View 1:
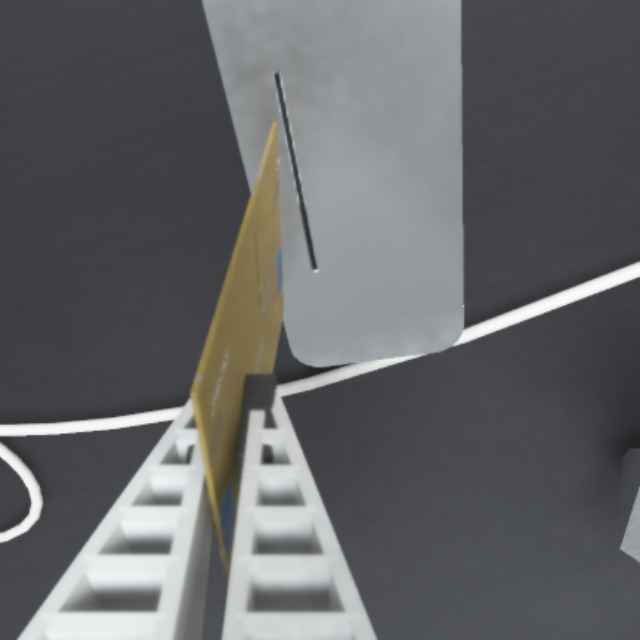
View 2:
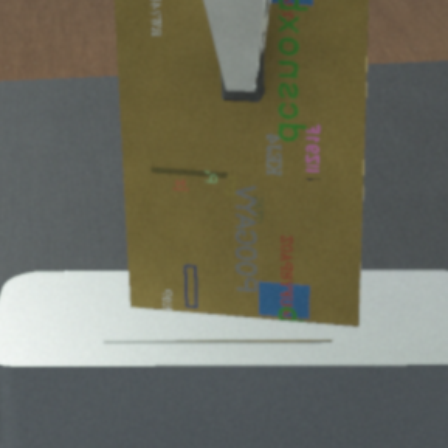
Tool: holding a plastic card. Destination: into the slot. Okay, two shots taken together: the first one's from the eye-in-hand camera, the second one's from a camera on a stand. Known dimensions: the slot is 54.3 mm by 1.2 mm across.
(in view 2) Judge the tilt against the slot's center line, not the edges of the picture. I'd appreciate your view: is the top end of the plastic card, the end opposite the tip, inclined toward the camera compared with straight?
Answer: Yes

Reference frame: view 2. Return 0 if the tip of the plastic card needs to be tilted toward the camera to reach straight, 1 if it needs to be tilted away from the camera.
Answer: 0

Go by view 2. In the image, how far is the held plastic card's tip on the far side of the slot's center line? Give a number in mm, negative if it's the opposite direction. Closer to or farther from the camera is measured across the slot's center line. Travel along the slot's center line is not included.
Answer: -6.1

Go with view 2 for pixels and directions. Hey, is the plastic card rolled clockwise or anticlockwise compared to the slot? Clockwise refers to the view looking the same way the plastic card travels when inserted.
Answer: Clockwise

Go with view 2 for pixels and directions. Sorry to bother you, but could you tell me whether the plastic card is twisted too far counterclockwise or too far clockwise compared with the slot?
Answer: Clockwise
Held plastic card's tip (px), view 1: (279, 227)
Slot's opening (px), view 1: (297, 183)
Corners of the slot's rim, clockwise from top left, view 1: (274, 79), (279, 78), (316, 267), (312, 268)
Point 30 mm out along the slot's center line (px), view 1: (296, 246)
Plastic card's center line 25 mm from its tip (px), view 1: (266, 285)
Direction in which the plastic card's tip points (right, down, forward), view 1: [0.09, -0.70, 0.71]
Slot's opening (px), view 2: (217, 341)
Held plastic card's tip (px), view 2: (243, 316)
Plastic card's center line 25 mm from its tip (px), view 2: (242, 220)
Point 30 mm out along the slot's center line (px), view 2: (214, 224)
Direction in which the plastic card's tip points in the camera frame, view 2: [0.01, 0.84, 0.54]
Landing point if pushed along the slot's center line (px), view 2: (244, 352)
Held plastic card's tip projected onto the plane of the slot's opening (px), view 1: (280, 209)
